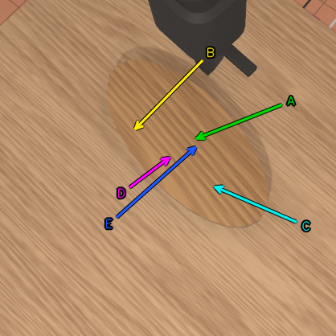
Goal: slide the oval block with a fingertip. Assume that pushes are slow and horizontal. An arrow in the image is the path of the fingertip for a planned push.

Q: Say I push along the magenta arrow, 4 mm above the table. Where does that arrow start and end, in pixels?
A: From (130, 186) to (168, 157)

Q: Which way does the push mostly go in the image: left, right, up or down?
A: right

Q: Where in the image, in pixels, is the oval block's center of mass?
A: (185, 141)

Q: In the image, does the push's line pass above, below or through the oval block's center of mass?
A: Through it

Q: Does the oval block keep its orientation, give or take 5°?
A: Yes.
